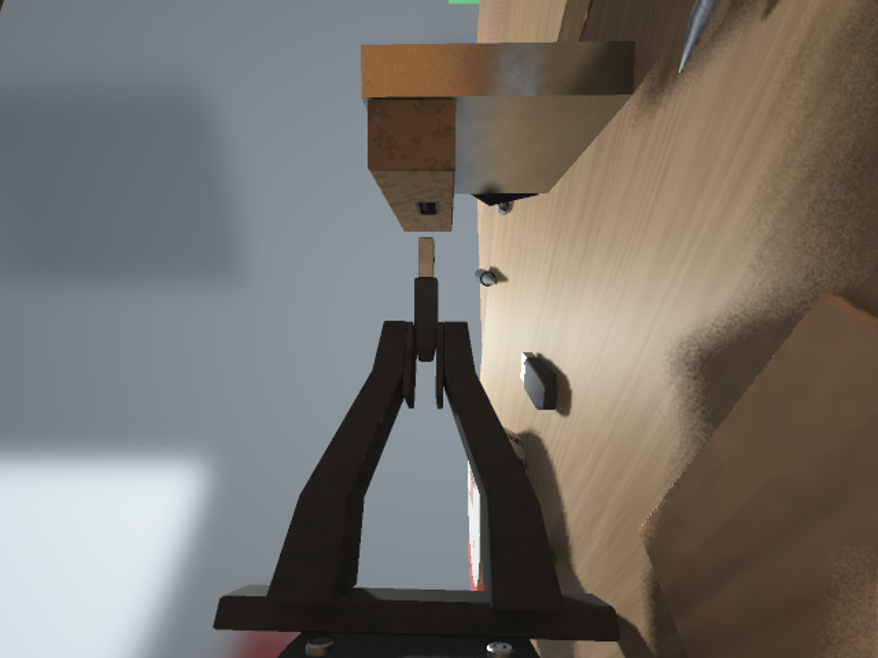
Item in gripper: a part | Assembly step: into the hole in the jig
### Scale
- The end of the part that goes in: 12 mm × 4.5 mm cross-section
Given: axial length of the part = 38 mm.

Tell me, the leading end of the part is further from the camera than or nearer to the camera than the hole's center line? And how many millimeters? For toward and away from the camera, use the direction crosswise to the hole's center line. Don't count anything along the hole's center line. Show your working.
Tip at (427, 240), hole at (427, 208)
Gap along the axis ≈ 9.1 mm
Pushed straight in, it lands at (427, 211)
Its miss has a component of 3.1 px further from the camera
Scale that way ≈ 0.91 px/mm
Offset = 3.1 / 0.91 = 3.4 mm
Answer: Further, 3.4 mm

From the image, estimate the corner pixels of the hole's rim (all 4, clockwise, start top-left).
(418, 202), (435, 202), (436, 214), (421, 214)

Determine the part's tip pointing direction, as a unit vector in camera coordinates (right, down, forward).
[0.01, -1.00, -0.06]

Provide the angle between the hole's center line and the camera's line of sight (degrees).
74°

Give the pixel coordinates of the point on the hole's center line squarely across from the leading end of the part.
(427, 238)

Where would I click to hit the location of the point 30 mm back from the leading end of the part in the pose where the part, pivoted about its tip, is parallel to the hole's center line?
(426, 336)
